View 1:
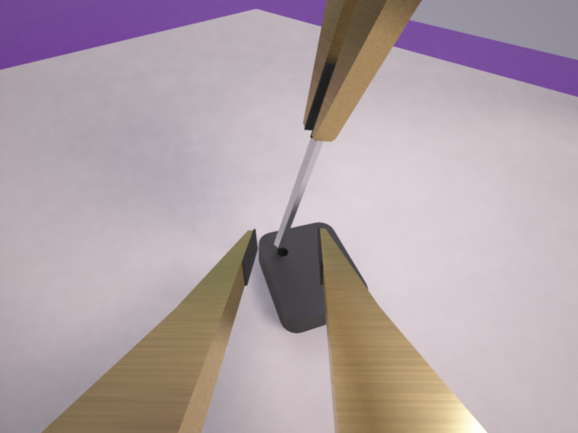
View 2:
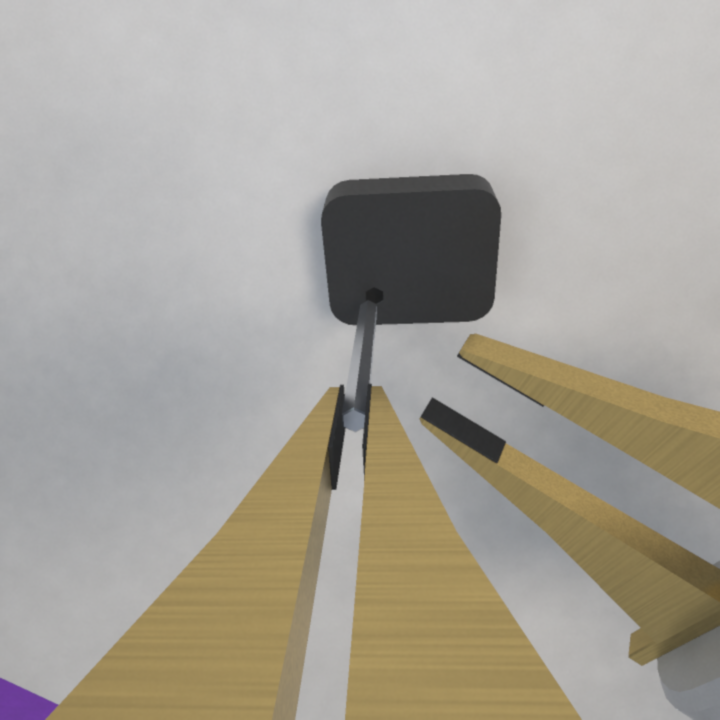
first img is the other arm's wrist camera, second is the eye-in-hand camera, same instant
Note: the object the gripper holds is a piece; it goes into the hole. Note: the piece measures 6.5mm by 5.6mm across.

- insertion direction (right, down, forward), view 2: [0.04, -0.57, 0.82]

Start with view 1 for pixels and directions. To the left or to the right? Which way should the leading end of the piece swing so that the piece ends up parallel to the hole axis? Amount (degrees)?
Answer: 11° right

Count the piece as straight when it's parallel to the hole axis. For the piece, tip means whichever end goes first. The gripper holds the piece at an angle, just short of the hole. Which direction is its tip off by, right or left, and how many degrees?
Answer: Left, 11 degrees
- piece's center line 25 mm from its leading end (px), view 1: (290, 212)
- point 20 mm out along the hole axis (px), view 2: (373, 325)

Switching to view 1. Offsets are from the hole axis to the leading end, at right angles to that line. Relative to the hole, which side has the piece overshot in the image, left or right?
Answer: Left

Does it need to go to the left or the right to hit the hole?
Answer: right
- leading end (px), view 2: (368, 308)

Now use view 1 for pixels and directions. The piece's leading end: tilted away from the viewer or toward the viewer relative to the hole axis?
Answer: toward

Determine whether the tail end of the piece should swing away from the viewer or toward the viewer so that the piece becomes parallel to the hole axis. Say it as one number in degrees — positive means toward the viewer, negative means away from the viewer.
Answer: 5
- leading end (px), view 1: (278, 244)
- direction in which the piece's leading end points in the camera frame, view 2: [0.05, -0.40, 0.92]
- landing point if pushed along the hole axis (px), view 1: (278, 249)
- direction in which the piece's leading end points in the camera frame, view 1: [-0.26, 0.72, 0.64]
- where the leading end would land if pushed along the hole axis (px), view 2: (369, 301)
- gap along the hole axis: 5 mm
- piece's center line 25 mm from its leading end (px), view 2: (365, 333)

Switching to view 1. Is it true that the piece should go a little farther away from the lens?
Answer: No

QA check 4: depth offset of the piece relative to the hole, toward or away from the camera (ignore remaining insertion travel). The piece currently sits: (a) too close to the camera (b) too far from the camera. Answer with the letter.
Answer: b
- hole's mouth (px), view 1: (282, 251)
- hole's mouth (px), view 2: (374, 296)

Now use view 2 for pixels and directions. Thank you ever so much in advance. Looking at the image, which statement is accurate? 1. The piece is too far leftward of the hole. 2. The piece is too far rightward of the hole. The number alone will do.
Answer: 1

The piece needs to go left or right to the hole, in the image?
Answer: Right
